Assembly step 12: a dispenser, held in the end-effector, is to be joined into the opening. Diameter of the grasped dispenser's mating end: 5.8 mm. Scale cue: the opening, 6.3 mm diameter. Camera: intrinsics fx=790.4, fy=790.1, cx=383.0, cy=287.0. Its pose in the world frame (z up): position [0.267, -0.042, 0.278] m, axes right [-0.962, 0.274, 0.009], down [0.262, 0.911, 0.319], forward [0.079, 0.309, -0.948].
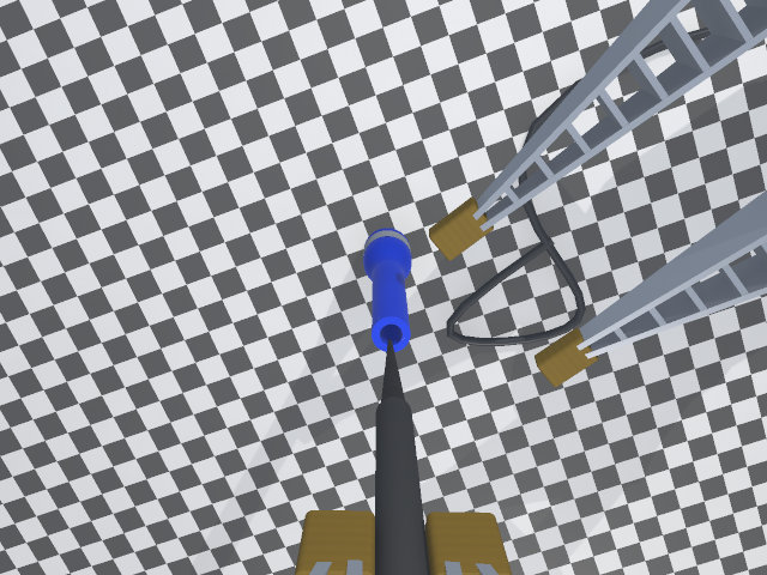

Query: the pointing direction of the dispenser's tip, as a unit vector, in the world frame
[0.03, 0.11, -0.99]

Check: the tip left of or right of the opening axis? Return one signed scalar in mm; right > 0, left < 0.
-0.4

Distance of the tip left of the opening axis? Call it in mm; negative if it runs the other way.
0.4

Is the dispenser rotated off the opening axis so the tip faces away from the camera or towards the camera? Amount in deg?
Away, 6°

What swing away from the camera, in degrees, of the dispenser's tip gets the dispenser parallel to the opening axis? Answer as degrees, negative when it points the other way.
-6

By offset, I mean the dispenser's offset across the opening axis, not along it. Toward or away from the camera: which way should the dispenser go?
Toward the camera

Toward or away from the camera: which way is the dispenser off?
Away from the camera

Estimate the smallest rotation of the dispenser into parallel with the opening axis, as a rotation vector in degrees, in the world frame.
[-6, 2, 0]

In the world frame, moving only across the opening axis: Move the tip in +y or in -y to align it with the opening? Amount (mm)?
-y, 1.0 mm

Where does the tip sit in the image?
[390, 341]

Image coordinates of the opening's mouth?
[391, 334]

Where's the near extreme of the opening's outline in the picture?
[390, 324]

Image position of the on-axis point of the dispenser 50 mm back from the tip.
[393, 406]

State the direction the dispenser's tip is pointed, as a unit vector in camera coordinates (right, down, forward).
[-0.01, -0.21, 0.98]

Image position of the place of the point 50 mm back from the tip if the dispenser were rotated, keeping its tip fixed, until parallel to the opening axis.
[393, 430]

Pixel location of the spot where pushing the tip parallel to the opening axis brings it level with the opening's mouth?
[389, 338]

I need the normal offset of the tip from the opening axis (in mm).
1.2 mm
